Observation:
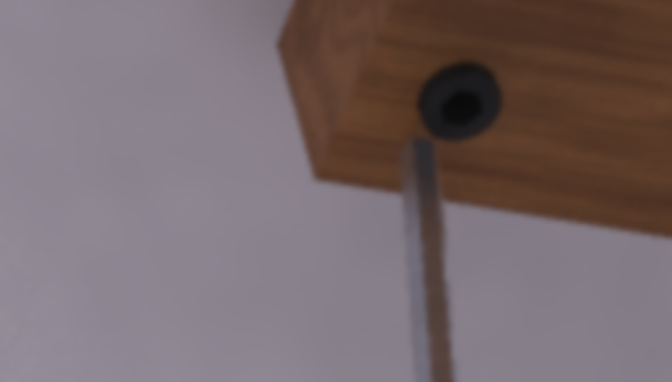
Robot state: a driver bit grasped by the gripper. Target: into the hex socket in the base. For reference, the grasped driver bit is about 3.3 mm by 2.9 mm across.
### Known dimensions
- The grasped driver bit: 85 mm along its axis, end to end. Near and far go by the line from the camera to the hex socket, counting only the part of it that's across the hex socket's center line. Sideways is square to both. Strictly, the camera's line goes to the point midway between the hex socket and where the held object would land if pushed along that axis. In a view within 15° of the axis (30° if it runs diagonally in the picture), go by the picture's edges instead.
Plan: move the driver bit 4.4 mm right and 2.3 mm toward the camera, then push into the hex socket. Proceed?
Not yet. Tilt the driver bit's tail end 7° right and 7° away from the camera, pivoting on its tip. Turn it 10° clockwise, as seen from its tail end. Then make that move, and guide it straight in.
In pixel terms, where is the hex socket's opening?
[462, 108]
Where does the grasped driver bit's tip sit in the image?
[419, 152]
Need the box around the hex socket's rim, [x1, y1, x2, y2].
[440, 90, 483, 126]
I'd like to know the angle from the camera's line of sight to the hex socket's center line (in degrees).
36°
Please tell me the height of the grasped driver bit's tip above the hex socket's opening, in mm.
0.4 mm
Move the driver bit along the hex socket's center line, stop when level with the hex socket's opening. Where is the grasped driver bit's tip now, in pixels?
[418, 150]
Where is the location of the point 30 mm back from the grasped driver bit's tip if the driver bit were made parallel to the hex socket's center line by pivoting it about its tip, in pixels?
[494, 370]
